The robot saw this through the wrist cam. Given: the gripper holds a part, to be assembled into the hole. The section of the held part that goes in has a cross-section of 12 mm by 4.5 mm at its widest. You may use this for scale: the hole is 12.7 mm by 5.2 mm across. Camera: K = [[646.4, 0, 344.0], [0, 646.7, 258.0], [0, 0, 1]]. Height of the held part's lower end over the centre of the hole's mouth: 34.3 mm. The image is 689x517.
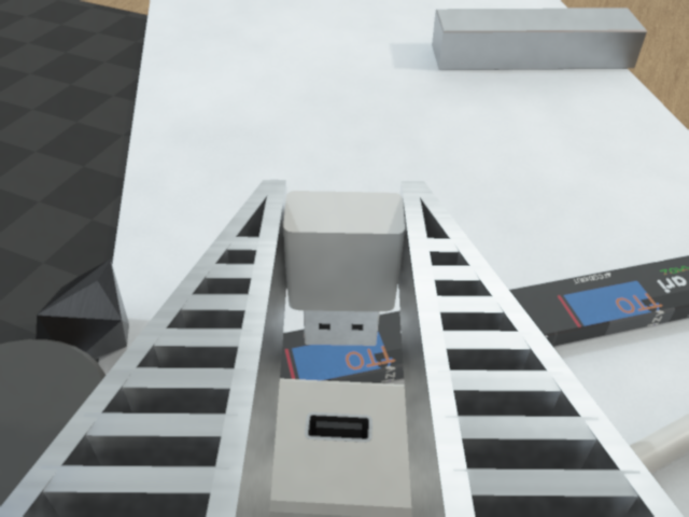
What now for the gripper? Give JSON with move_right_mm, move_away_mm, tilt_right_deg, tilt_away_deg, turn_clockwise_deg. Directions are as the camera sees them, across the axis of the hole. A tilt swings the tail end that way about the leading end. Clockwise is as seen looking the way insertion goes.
{"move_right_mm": -0.2, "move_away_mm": 3.3, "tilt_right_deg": -1, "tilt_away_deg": 6, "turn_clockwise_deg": 3}

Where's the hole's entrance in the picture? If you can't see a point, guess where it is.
(338, 427)

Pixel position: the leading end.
(340, 334)

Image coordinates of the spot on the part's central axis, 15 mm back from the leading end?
(342, 280)

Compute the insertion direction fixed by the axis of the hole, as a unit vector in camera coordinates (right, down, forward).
[-0.01, 0.72, 0.69]

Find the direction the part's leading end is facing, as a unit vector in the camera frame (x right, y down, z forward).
[-0.02, 0.64, 0.77]

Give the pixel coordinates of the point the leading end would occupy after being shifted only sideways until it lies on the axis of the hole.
(339, 319)

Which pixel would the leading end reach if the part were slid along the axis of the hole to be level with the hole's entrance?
(339, 441)

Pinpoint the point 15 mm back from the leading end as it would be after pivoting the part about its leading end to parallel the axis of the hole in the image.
(340, 272)

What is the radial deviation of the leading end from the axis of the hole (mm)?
3.3
